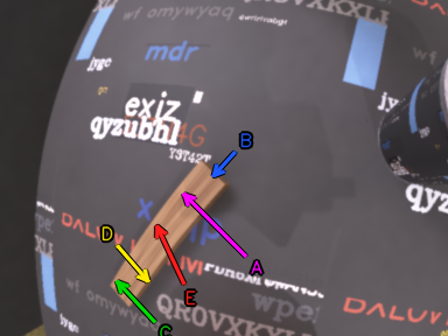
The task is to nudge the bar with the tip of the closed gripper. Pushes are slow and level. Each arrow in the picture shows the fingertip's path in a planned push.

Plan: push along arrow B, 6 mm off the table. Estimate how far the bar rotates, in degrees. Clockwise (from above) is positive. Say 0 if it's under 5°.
0
